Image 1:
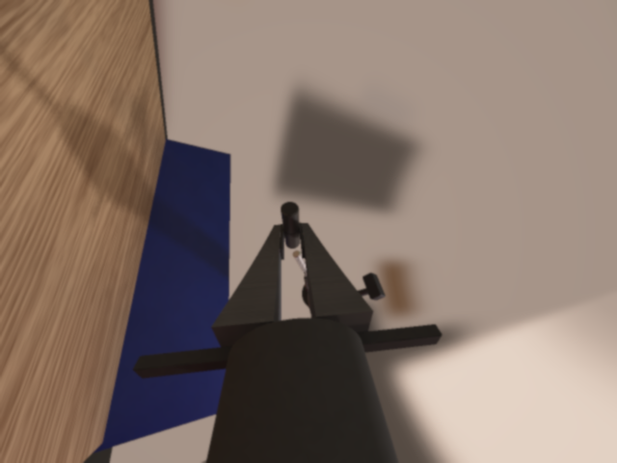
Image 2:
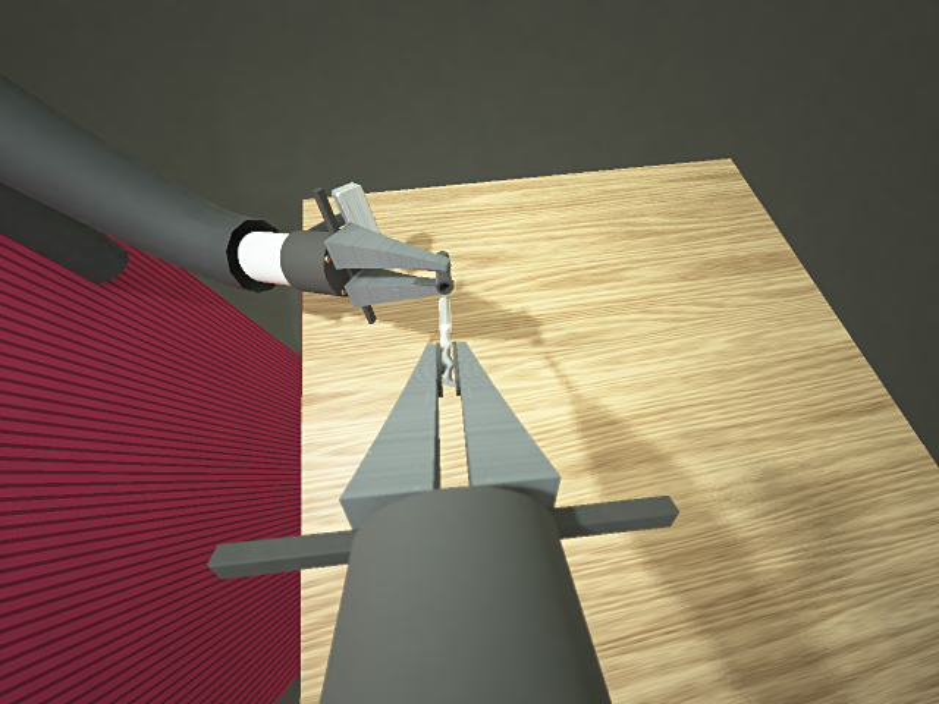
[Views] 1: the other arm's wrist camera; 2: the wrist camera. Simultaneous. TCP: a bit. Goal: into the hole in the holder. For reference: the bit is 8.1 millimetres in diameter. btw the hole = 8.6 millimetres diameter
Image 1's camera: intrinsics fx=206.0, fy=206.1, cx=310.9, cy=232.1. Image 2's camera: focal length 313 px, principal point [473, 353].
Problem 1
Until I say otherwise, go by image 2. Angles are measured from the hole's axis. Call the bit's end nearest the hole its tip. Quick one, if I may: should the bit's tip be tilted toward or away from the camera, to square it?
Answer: Toward
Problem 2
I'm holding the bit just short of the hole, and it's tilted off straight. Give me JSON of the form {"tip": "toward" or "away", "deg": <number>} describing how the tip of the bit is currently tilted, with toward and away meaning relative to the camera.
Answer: {"tip": "away", "deg": 11.1}
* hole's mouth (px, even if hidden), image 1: [292, 242]
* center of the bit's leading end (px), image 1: [296, 253]
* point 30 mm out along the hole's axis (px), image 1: [293, 256]
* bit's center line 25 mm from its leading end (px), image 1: [301, 262]
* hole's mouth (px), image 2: [444, 287]
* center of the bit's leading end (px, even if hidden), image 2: [444, 301]
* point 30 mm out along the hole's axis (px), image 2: [446, 310]
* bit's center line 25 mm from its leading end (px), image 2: [445, 316]
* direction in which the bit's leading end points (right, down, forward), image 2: [-0.10, -0.55, 0.83]
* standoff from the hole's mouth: 23.1 mm
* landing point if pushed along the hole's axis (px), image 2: [443, 284]
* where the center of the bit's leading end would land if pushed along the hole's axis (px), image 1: [295, 242]
